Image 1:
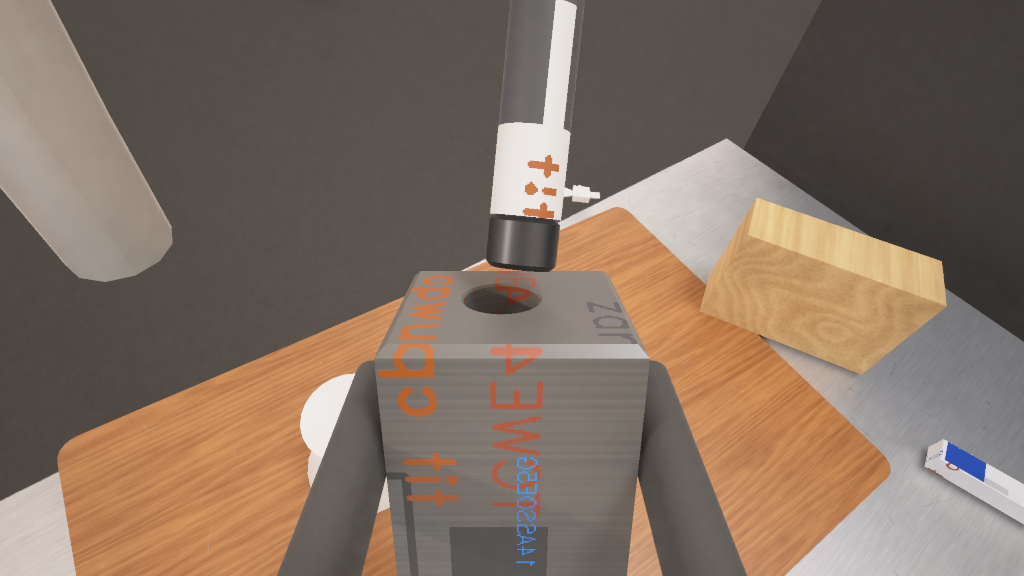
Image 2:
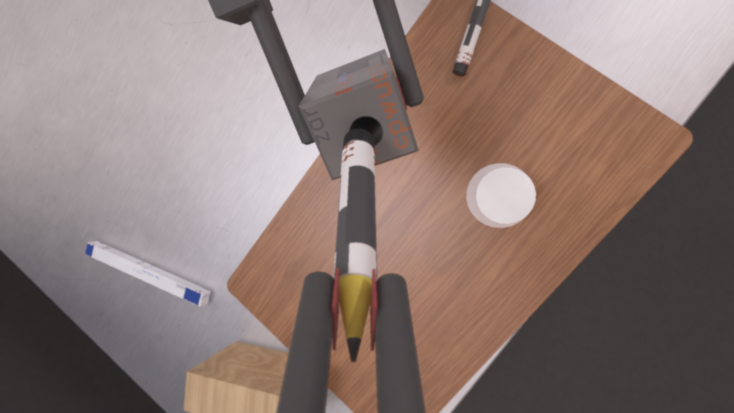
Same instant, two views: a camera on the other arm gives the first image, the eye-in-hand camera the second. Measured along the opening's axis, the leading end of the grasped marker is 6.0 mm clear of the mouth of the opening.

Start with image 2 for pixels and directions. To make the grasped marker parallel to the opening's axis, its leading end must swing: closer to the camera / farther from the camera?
farther
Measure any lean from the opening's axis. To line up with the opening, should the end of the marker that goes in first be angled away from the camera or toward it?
away
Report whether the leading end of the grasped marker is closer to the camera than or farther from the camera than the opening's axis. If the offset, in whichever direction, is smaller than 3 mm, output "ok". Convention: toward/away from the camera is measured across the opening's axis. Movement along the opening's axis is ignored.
ok
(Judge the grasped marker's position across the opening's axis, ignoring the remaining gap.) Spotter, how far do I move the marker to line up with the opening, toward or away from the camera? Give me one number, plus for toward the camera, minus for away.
+1.4 mm
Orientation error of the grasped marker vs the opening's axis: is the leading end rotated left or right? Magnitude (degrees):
0°
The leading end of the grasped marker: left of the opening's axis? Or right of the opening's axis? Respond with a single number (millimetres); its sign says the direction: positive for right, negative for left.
-3.2
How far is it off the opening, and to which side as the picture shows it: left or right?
3.2 mm to the left
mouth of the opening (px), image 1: [501, 297]
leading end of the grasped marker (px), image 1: [520, 268]
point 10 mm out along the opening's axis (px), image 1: [501, 248]
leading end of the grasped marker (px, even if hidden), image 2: [358, 140]
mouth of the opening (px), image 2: [366, 133]
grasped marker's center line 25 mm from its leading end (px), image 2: [357, 177]
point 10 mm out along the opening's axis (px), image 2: [366, 140]
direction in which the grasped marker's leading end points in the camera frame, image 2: [0.00, -0.70, 0.71]
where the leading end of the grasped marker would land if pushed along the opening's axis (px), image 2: [358, 136]
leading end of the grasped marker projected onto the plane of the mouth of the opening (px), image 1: [520, 297]
